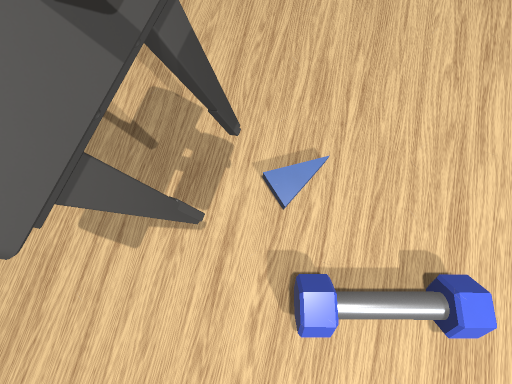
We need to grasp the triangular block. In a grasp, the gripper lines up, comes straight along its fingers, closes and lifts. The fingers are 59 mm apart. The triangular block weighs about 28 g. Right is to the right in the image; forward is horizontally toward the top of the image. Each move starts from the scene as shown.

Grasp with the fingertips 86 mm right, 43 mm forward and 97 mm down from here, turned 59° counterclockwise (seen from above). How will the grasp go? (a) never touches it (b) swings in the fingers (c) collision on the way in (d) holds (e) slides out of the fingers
d

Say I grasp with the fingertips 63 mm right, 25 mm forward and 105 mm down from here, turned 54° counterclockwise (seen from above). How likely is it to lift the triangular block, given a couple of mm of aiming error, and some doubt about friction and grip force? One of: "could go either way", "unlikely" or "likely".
likely

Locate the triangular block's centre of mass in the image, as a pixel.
(291, 180)

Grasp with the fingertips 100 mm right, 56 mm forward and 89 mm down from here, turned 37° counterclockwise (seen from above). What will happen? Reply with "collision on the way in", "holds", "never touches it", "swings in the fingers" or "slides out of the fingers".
never touches it

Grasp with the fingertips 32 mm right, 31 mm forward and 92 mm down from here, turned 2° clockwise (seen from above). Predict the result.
The fingers miss it, and close on air.

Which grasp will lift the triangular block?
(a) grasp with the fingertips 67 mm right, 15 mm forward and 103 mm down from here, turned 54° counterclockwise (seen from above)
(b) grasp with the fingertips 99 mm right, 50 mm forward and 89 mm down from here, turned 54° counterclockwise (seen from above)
(a)

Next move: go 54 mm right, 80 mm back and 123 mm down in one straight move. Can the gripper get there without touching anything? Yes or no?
No

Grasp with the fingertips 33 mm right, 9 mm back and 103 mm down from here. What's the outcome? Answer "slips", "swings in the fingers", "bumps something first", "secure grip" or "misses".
bumps something first

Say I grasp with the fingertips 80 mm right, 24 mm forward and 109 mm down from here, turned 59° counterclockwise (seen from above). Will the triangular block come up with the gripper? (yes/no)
yes

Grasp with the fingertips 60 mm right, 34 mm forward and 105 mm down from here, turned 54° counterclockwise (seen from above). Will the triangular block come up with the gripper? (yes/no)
yes
